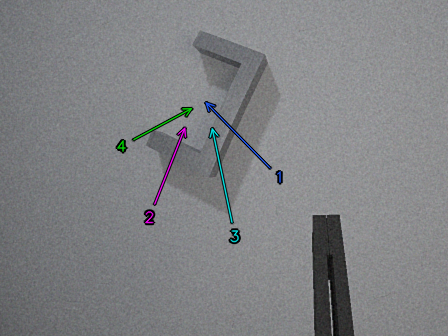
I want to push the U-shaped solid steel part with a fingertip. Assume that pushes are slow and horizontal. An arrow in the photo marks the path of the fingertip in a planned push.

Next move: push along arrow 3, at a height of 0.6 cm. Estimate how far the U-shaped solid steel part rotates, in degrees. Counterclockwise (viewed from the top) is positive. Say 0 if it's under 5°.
-20
